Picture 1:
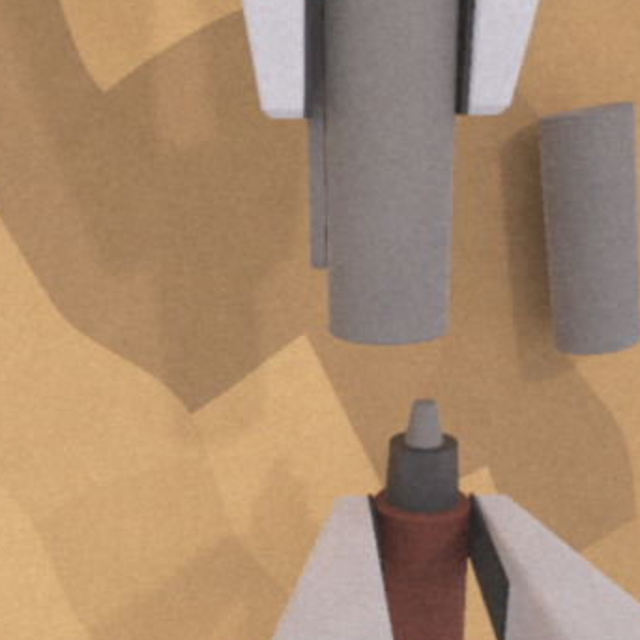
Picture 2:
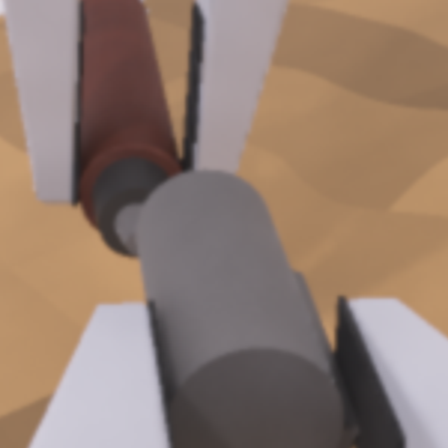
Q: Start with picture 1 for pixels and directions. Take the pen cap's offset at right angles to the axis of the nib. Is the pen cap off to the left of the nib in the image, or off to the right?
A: It's off to the left.
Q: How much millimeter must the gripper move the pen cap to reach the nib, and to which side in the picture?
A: 6 mm to the right
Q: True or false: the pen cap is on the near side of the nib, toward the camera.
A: True
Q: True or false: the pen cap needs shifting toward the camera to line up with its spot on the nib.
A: False
